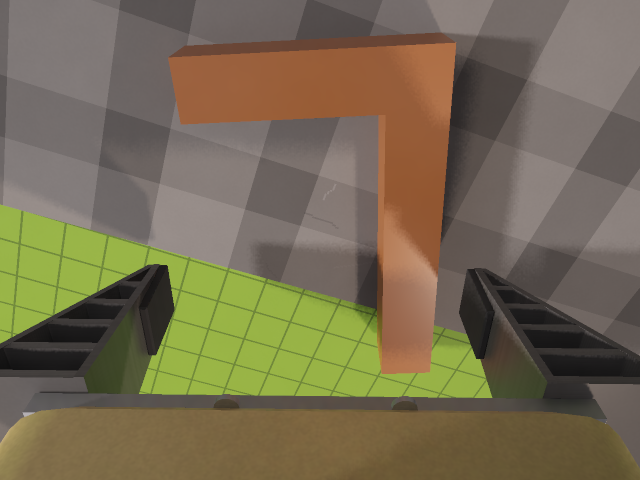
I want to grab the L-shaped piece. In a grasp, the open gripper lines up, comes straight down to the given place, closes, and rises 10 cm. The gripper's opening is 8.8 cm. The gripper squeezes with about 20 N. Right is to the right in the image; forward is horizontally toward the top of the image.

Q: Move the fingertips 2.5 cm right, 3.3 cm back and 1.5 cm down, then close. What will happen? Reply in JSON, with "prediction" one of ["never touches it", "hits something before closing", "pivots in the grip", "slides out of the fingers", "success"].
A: {"prediction": "success"}

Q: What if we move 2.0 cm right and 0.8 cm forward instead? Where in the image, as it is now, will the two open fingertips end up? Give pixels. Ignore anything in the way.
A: (237, 265) and (535, 268)

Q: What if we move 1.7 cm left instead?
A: (114, 287) and (405, 290)

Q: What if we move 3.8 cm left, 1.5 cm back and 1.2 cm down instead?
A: (75, 303) and (336, 307)
